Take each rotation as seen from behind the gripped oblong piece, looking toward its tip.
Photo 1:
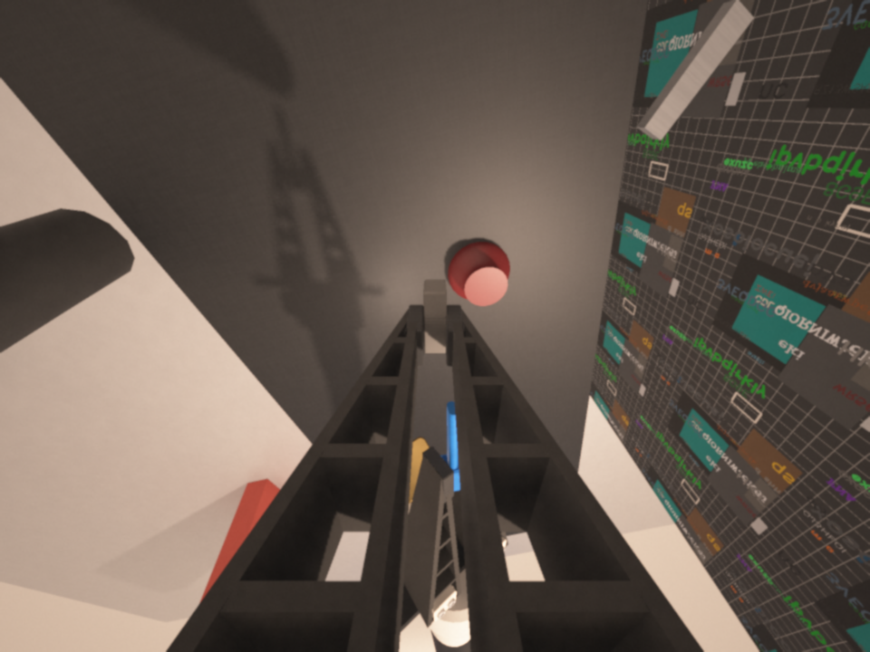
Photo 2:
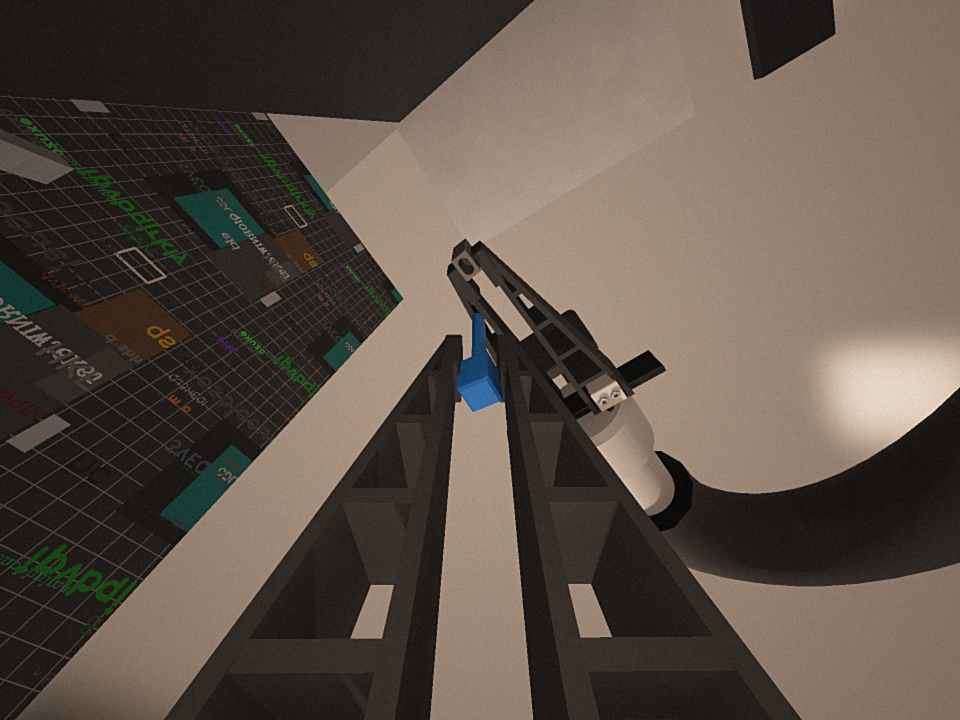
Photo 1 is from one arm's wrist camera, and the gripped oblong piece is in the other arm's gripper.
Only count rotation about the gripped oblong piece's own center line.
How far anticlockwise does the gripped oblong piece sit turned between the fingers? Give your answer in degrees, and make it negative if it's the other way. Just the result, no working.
27
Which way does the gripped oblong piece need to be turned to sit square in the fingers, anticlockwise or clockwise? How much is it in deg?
Clockwise, 27°
